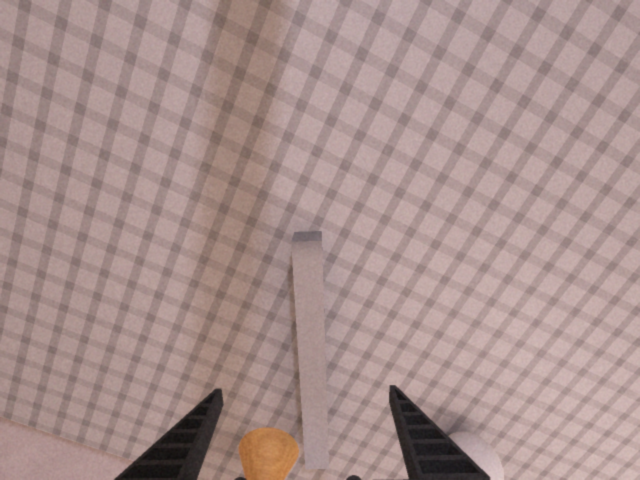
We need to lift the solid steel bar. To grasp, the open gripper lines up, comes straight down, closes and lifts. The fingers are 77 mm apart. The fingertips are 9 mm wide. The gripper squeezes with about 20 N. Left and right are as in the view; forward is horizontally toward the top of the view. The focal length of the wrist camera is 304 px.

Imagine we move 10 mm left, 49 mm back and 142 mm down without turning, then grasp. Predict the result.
It swings in the fingers, since they grip too far from its center of mass.

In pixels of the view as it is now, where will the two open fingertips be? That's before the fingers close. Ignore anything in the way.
[262, 321] and [343, 320]

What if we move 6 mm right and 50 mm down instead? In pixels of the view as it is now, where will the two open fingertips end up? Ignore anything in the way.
[257, 333] and [381, 330]

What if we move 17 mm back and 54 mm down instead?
[250, 353] and [369, 350]

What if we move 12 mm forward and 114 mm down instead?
[264, 274] and [359, 272]

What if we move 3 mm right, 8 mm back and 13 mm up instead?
[222, 433] and [401, 430]

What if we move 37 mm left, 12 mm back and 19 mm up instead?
[120, 456] and [306, 453]

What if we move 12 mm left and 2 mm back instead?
[197, 399] and [363, 396]

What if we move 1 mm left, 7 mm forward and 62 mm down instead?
[249, 312] and [367, 310]
